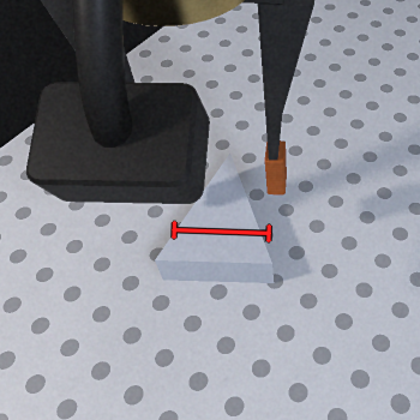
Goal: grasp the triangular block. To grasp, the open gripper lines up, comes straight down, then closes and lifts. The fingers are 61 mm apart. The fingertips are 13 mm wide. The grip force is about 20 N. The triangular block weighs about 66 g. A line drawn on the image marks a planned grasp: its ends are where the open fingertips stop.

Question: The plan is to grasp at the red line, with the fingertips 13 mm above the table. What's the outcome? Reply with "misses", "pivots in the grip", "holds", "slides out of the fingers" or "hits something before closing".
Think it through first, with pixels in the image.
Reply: Open fingertips: (174, 229) and (268, 233)
Way in: clear.
The fingers overlap it by 11 mm from their tips.
Width at the pads: 51 mm
Once gripped, the pads press on it about 20° from head-on.
Weight: about 66 g
Center of mass: (221, 232), 0 mm horizontally from the middle of where it's gripped
The pads can hold that.
Answer: holds
